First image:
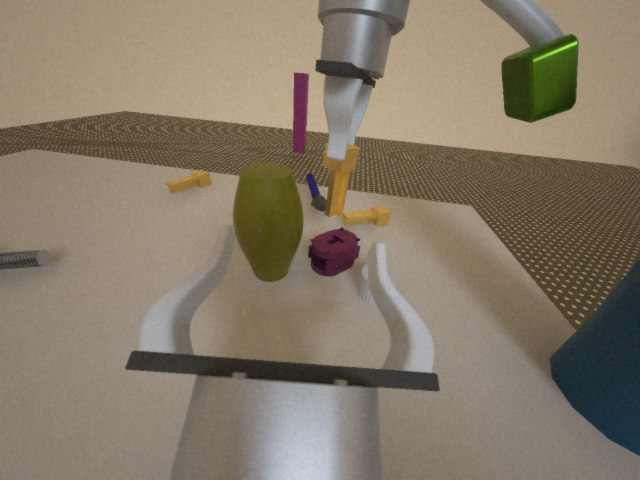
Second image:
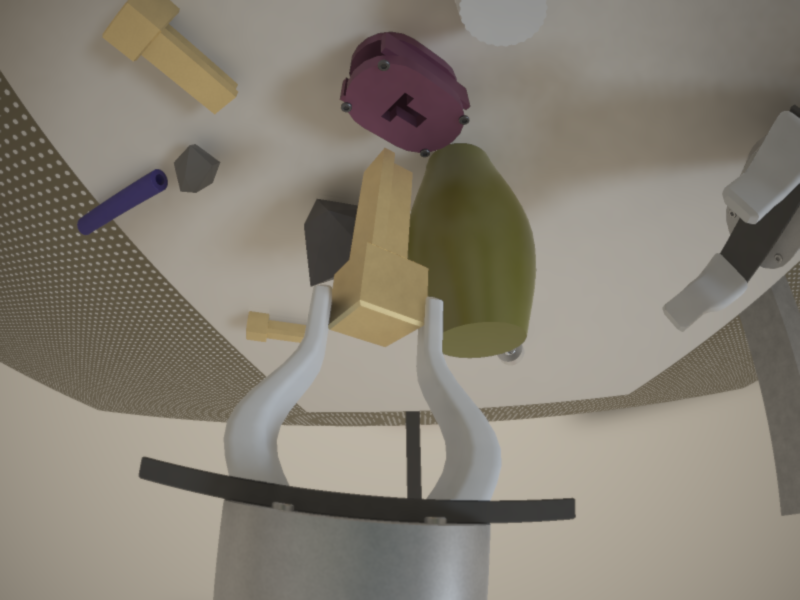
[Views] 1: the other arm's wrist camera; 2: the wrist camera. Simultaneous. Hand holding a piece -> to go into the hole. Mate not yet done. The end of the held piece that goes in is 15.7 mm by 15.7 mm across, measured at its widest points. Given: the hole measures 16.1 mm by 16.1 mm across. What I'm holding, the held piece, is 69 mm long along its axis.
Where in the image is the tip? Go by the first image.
[332, 214]
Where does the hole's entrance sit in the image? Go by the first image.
[334, 240]
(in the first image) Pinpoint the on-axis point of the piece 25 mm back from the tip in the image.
[335, 191]
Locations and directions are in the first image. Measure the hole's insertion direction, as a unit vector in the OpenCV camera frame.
[-0.07, 0.83, 0.56]
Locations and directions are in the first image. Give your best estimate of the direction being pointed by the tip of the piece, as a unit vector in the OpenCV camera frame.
[-0.11, 0.86, 0.50]
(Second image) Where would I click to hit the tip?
[391, 168]
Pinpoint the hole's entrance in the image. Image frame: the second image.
[407, 114]
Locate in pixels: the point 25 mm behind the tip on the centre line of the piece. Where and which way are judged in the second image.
[385, 216]
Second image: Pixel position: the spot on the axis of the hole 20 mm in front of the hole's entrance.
[408, 143]
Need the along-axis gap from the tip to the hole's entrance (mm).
27.3 mm
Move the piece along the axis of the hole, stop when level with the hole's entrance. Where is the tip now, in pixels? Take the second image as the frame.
[391, 126]
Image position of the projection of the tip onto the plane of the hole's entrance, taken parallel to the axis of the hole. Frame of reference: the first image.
[329, 236]
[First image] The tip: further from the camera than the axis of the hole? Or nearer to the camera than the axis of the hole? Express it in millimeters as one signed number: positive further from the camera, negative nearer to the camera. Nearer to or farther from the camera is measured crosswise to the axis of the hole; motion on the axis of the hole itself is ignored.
+7.5
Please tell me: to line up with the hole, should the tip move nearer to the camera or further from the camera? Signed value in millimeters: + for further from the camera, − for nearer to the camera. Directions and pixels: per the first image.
-7.5
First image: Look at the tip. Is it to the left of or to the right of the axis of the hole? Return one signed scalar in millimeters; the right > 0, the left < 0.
-6.0
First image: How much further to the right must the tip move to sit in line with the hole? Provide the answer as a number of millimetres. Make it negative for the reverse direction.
+6.0
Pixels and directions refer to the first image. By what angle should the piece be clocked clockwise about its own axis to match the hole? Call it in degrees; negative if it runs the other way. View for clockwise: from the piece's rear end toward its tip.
+5
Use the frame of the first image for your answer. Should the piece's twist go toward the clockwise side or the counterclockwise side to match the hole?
clockwise
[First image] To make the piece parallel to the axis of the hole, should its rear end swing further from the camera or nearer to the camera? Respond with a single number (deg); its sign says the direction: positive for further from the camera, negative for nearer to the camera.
-4
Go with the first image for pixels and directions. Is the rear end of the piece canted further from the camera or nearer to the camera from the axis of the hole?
Further
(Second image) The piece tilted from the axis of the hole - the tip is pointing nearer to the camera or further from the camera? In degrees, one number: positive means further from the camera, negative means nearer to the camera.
+1
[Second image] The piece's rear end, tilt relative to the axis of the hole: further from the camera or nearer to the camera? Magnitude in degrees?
Nearer, 1°
